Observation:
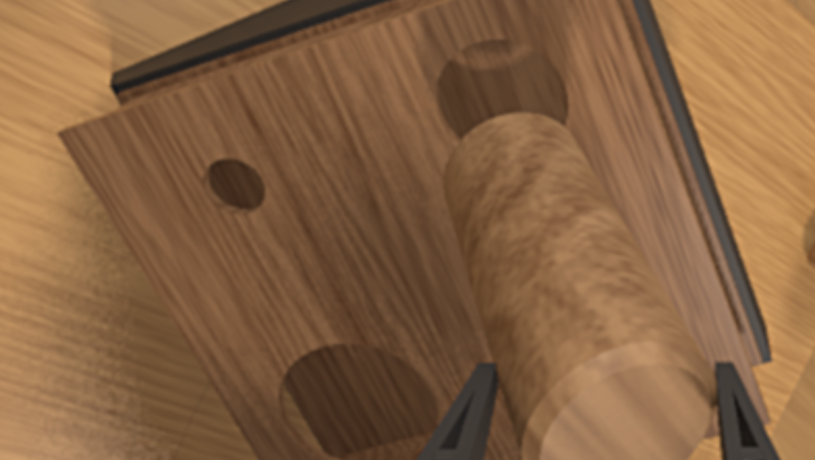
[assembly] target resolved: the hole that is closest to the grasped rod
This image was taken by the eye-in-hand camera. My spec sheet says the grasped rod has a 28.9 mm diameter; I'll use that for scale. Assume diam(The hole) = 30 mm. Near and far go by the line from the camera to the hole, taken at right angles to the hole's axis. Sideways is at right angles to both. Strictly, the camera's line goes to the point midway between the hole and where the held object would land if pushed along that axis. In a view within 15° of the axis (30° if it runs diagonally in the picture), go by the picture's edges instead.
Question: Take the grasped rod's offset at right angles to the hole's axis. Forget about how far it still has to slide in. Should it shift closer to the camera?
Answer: Yes
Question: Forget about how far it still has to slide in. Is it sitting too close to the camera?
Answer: No
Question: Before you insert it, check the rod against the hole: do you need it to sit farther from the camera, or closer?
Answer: Closer
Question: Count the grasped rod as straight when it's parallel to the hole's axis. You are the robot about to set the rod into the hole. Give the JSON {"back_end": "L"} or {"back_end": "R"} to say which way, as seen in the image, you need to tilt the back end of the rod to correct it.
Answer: {"back_end": "L"}
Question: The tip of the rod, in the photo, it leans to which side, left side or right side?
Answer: left
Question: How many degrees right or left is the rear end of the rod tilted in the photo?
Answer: 23° right.
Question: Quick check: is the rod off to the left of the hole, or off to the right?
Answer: It's off to the right.
